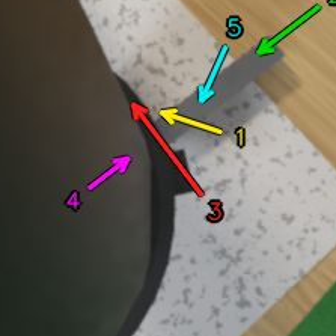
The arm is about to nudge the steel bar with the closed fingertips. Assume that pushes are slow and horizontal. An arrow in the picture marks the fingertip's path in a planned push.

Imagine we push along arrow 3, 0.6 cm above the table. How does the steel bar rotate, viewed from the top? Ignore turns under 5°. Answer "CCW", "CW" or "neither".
CW
